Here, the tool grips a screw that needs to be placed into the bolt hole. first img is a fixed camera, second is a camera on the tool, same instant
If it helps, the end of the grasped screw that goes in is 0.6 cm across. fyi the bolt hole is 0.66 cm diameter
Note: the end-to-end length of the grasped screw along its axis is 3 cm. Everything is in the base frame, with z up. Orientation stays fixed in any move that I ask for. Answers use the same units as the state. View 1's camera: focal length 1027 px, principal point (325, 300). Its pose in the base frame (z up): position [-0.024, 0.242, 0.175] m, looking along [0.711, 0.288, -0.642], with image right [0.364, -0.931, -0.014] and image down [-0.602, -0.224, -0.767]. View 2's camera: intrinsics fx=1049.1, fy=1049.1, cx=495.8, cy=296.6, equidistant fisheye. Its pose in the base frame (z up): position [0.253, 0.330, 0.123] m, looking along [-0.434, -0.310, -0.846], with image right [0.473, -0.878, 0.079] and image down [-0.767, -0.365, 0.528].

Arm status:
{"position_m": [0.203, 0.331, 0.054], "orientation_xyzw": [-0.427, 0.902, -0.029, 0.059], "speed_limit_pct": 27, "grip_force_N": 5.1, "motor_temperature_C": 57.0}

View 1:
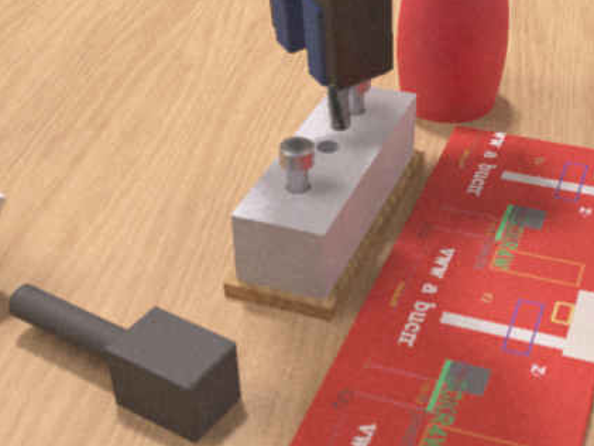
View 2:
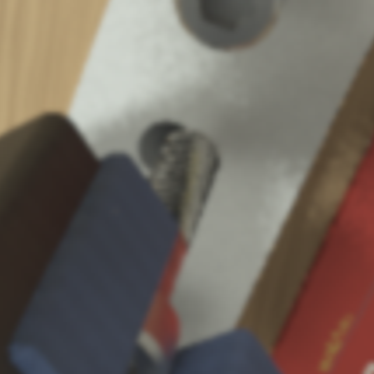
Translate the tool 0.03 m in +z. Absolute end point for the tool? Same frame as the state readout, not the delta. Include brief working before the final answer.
Now at [0.203, 0.331, 0.054]
Move by [0.000, 0.000, 0.030]
x: 0.203 + 0.000 = 0.203
y: 0.331 + 0.000 = 0.331
z: 0.054 + 0.030 = 0.084
Answer: [0.203, 0.331, 0.084]
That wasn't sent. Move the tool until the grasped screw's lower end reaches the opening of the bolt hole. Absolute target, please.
[0.200, 0.334, 0.049]
